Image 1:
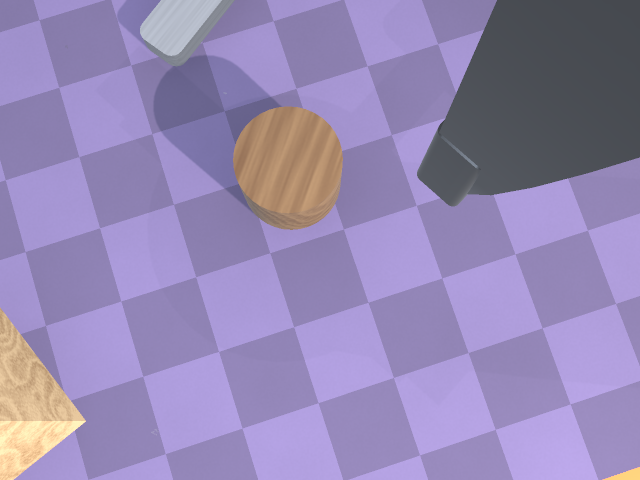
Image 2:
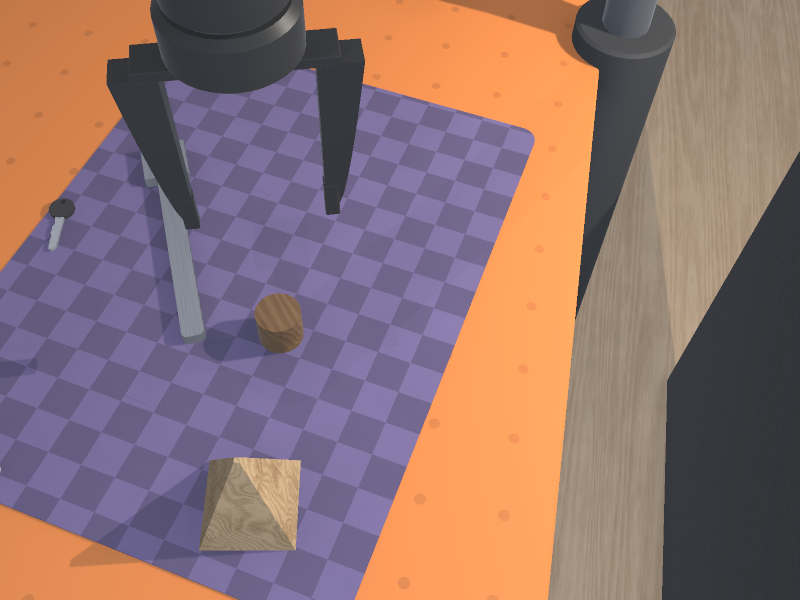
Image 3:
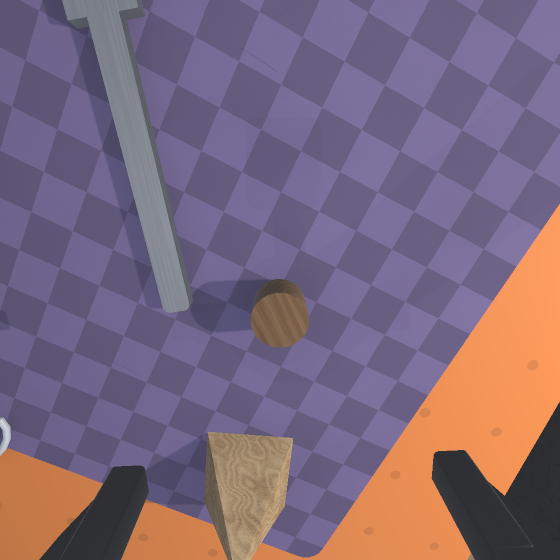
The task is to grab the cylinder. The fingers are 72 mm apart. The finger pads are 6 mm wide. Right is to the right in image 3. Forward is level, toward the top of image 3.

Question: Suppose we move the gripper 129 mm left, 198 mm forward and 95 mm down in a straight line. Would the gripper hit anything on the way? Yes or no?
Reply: No
